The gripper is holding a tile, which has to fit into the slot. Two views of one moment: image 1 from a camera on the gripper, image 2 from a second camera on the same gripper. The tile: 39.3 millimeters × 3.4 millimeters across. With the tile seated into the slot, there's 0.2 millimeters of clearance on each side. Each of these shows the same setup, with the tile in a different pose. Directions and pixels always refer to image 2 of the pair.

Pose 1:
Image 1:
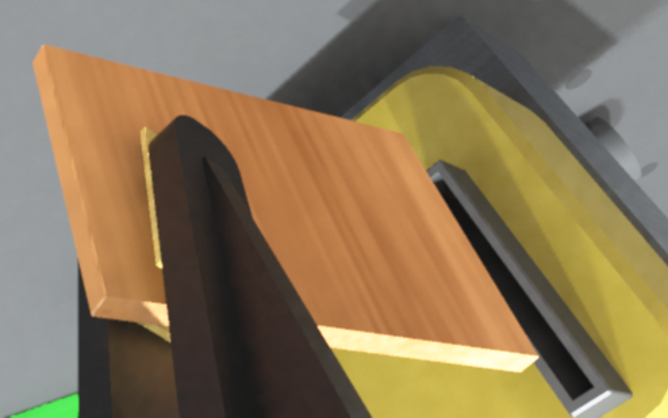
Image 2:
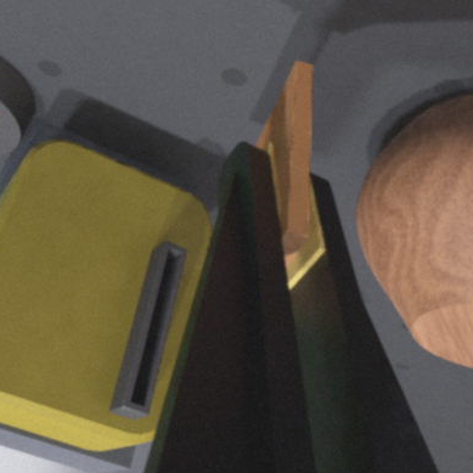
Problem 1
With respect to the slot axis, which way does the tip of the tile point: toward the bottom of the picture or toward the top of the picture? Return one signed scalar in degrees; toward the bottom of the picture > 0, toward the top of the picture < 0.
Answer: +17

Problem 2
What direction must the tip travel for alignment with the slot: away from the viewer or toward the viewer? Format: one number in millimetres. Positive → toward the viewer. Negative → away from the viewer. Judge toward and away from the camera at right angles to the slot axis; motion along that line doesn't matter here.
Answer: +3

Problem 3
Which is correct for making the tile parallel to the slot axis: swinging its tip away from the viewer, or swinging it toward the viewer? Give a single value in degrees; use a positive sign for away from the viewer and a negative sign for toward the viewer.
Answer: -4
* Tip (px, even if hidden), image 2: (208, 308)
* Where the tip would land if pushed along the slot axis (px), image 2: (170, 326)

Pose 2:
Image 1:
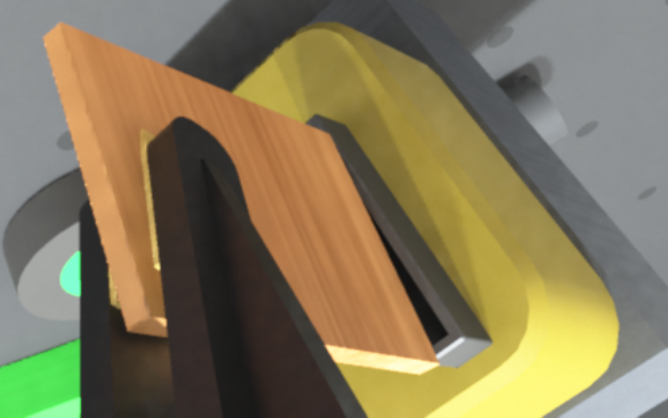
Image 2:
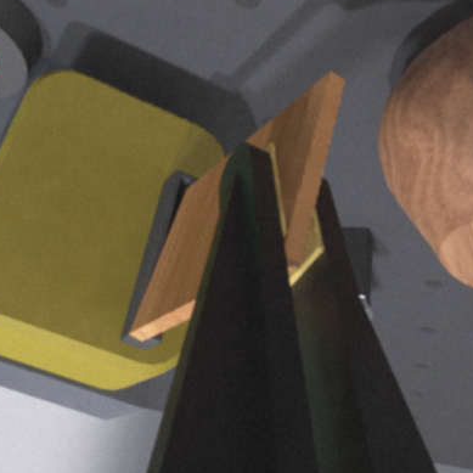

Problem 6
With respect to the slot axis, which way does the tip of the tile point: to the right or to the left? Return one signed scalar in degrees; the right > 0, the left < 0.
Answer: -2

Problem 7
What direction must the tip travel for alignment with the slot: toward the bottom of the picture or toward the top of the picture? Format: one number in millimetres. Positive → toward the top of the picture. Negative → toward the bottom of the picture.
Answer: +3
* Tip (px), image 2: (166, 259)
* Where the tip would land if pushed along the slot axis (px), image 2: (165, 260)

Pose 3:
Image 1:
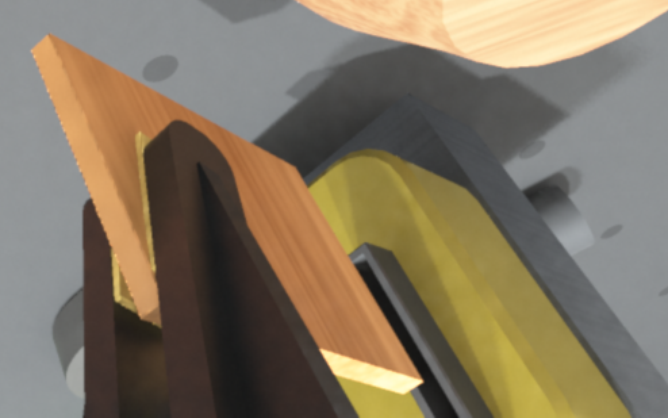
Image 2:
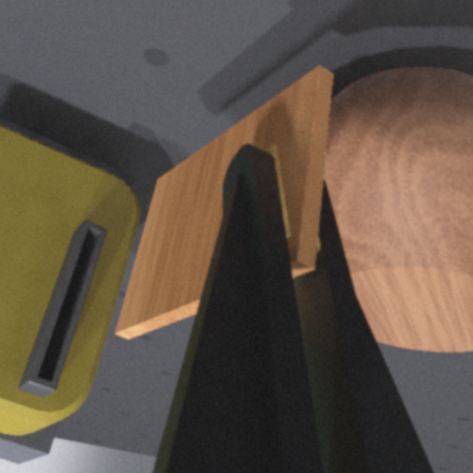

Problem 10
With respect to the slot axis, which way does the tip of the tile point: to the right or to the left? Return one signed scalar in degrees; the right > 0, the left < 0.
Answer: -5

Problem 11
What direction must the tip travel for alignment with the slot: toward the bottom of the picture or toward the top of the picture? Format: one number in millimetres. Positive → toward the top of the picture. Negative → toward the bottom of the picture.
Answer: -5

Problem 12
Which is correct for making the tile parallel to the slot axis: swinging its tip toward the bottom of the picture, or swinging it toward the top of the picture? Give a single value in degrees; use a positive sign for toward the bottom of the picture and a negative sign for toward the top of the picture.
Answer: +2
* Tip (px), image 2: (143, 253)
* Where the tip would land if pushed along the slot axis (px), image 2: (106, 283)

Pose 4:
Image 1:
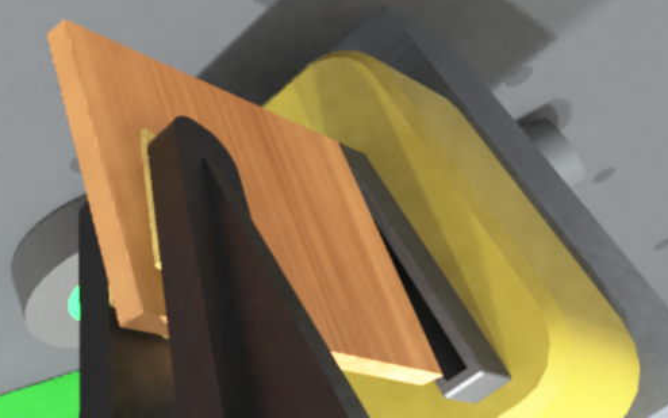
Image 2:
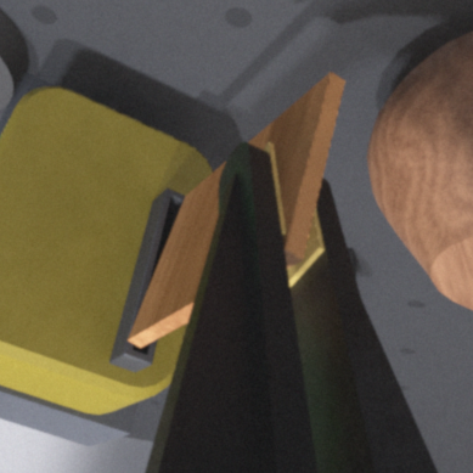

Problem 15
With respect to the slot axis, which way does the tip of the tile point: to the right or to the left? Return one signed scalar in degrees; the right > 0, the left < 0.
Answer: 0

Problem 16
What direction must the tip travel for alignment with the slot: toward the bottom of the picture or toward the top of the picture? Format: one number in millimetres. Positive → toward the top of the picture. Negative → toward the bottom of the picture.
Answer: 0

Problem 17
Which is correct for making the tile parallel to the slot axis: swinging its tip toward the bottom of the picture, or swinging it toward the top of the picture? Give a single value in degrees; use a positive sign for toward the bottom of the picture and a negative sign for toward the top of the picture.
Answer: 0
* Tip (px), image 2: (164, 265)
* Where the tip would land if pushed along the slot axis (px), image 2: (160, 268)
